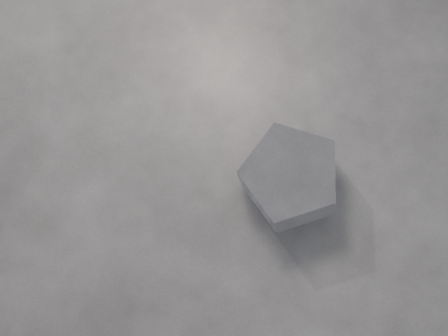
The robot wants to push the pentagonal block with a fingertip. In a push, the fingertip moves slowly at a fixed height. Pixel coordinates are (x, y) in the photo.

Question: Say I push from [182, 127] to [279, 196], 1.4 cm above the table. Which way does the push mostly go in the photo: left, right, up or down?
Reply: right

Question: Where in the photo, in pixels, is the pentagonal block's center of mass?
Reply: [291, 179]

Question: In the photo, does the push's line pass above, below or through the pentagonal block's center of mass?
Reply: Below it

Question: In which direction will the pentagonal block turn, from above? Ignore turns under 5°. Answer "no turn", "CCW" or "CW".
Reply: CCW
